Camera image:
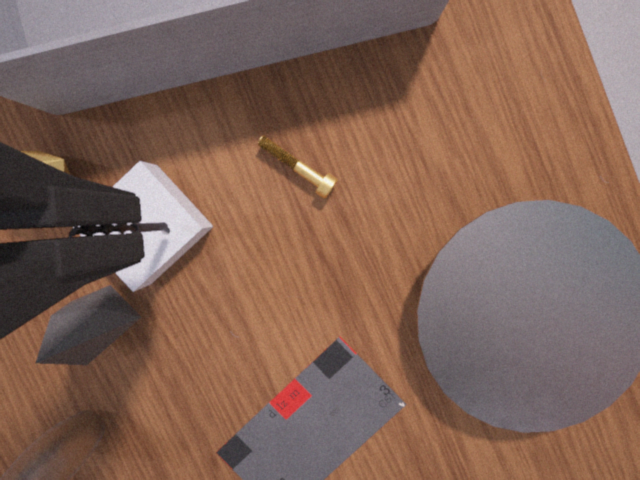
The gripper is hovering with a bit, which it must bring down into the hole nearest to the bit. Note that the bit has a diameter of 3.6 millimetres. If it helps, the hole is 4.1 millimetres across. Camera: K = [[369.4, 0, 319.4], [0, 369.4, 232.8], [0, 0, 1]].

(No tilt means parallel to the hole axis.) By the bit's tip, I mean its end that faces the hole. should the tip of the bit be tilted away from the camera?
no
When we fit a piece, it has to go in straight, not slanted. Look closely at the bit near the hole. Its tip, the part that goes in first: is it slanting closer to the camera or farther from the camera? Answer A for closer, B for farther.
B
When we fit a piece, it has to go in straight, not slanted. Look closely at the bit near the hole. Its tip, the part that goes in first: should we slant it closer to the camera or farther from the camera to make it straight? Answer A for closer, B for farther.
A
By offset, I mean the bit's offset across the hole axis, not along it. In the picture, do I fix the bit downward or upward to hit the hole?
Fix it downward in the picture.
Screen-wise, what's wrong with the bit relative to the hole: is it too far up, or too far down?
It's too far up on the screen.
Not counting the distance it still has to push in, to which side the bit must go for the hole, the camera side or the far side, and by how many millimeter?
To the far side, 3.7 mm.
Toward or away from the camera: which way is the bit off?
Toward the camera
